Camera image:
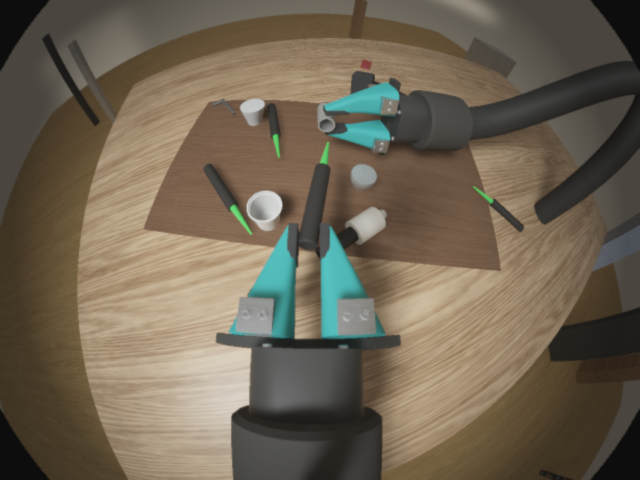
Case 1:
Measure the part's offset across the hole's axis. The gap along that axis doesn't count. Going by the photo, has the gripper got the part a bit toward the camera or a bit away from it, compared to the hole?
A bit away from the camera, 4 mm.
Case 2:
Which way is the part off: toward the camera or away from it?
Away from the camera, 4 mm.
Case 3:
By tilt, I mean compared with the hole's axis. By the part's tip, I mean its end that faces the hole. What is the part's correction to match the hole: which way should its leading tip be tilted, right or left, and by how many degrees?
Left, 9 degrees
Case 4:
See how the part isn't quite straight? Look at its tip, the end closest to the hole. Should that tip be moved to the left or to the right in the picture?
Left
